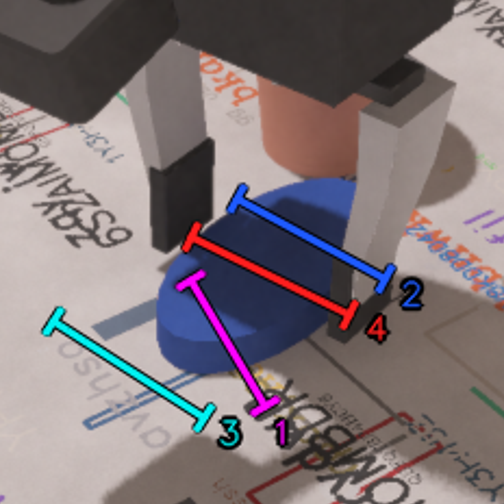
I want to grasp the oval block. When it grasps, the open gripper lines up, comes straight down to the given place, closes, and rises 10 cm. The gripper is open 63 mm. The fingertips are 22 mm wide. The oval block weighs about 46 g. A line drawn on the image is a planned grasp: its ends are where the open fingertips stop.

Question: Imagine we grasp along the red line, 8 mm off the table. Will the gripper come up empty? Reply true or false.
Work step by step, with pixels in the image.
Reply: Open fingertips: (191, 237) and (349, 314)
Way in: clear.
The fingers overlap it by 5 mm from their tips.
Width at the pads: 49 mm
Once gripped, the pads press on it head-on.
Weight: about 46 g
Center of mass: (269, 270), 4 mm horizontally from the middle of where it's gripped
The pads can hold that.
Answer: false
